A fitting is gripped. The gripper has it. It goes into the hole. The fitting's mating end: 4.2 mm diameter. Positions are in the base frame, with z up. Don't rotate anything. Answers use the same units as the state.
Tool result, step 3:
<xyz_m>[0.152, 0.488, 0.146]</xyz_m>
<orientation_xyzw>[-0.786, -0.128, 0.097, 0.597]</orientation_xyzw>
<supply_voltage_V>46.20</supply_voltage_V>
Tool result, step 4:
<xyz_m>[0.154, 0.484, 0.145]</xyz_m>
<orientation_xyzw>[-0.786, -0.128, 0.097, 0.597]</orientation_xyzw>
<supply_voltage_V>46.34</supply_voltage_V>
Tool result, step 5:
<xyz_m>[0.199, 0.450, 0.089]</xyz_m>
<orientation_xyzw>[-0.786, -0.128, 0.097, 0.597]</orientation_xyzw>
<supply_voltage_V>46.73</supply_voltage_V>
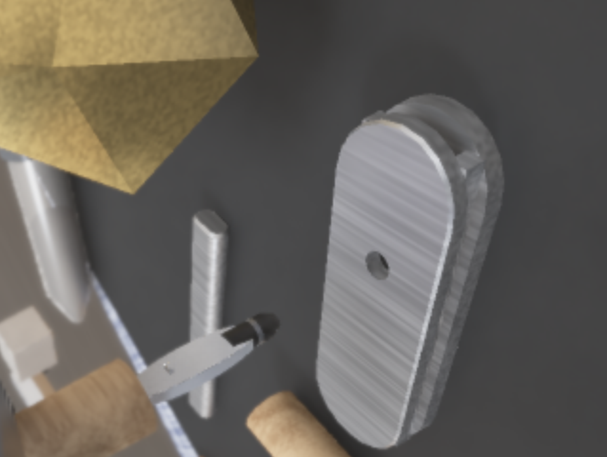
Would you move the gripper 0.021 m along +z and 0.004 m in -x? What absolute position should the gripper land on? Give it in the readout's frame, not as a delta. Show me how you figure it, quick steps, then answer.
Now at [0.199, 0.450, 0.089]
Move by [-0.004, 0.000, 0.021]
x: 0.199 - 0.004 = 0.195
y: 0.450 + 0.000 = 0.450
z: 0.089 + 0.021 = 0.110
Answer: [0.195, 0.450, 0.110]

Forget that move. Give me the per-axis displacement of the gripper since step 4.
[0.045, -0.034, -0.056]

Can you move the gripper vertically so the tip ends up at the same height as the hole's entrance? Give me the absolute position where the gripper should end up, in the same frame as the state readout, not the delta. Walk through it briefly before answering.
Now at [0.199, 0.450, 0.089]
Move by [0.000, 0.000, -0.017]
x: 0.199 + 0.000 = 0.199
y: 0.450 + 0.000 = 0.450
z: 0.089 - 0.017 = 0.072
Answer: [0.199, 0.450, 0.072]
